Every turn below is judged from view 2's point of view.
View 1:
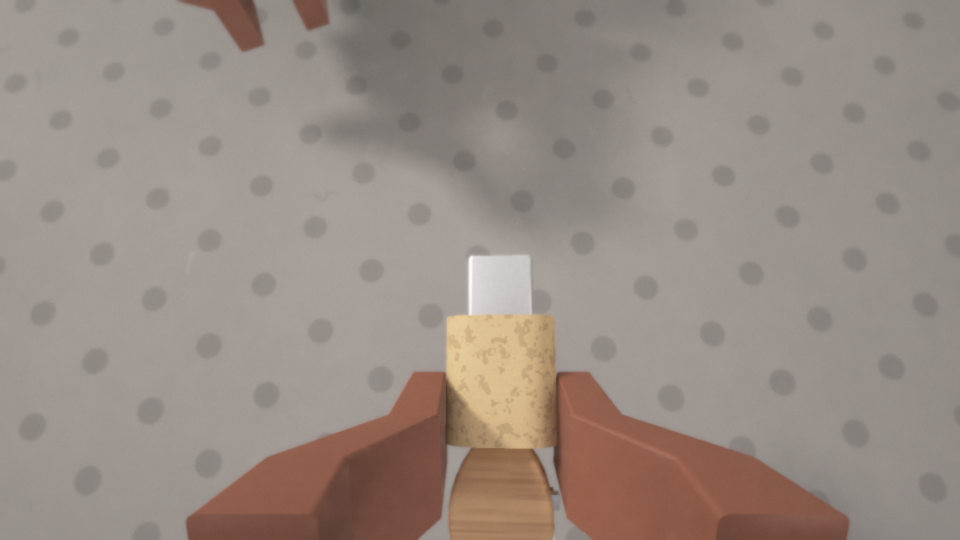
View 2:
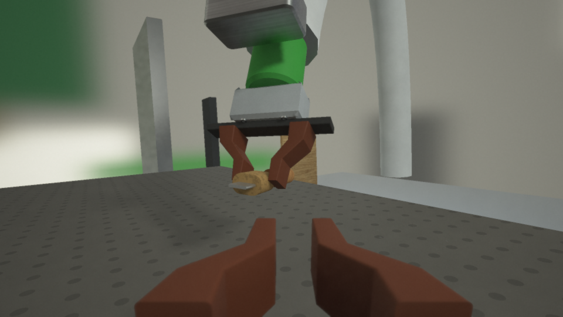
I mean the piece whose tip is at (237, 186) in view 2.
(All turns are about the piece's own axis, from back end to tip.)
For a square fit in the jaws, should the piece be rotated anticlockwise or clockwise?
anticlockwise
